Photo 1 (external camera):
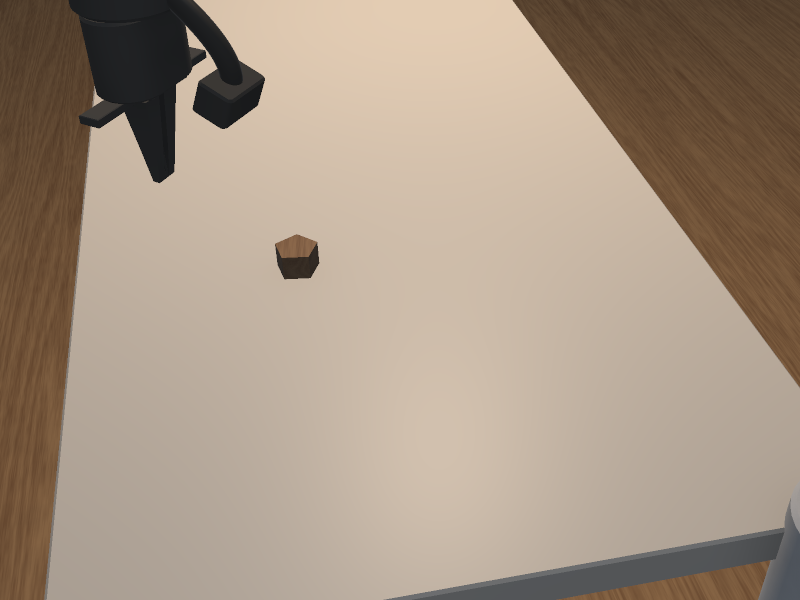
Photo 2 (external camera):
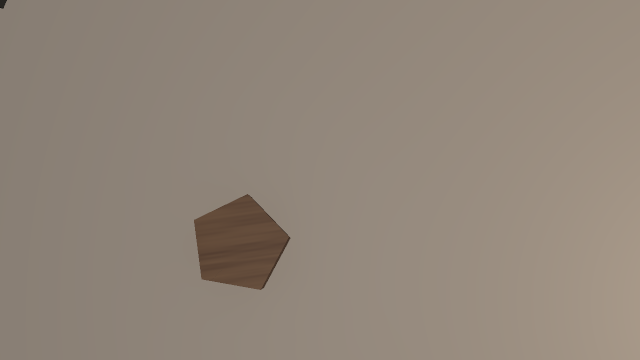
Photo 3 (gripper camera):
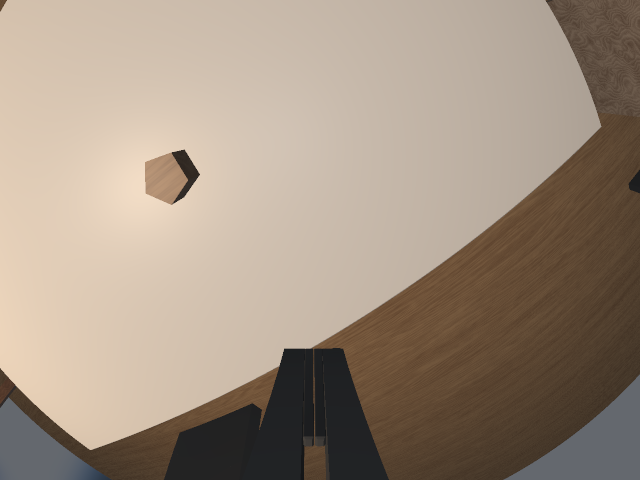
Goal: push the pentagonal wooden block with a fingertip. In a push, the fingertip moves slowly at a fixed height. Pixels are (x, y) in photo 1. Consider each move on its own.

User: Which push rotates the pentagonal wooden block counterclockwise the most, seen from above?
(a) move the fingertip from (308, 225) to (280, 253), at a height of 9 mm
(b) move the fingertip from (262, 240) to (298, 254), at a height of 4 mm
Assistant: (a)

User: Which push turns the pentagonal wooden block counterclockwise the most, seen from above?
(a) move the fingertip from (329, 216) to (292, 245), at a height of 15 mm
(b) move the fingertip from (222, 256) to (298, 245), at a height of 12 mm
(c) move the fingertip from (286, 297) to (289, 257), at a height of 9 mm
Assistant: (a)

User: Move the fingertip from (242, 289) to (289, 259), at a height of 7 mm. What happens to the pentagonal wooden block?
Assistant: It slides, and turns clockwise by about 35° (seen from above).

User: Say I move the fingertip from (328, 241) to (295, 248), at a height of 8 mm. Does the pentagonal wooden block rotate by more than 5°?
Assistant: Yes

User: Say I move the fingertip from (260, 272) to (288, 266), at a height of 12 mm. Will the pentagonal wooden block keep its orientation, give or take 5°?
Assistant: No

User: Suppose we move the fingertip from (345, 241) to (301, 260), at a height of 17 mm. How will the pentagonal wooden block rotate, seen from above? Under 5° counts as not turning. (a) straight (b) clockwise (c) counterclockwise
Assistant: b
